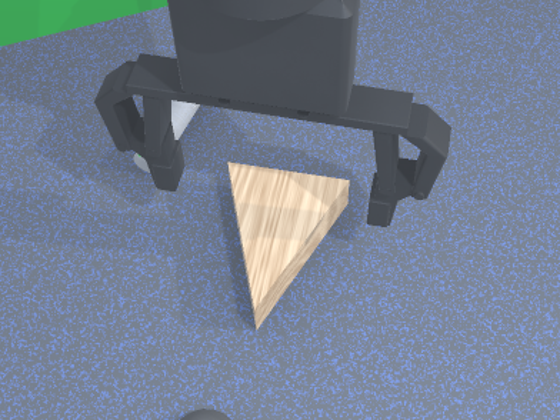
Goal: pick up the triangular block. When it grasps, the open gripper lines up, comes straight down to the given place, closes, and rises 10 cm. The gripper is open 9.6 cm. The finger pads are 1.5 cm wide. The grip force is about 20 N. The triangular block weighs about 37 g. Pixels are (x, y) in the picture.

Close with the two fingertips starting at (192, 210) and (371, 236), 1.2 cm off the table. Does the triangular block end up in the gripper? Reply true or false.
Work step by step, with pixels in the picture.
Way in: clear.
The fingers overlap it by 1.0 cm from their tips.
Width at the pads: 5.0 cm
Once gripped, the pads press on it about 20° from head-on.
Weight: about 37 g
Center of mass: (278, 225), 0.1 cm horizontally from the middle of where it's gripped
The pads can hold that.
Answer: true
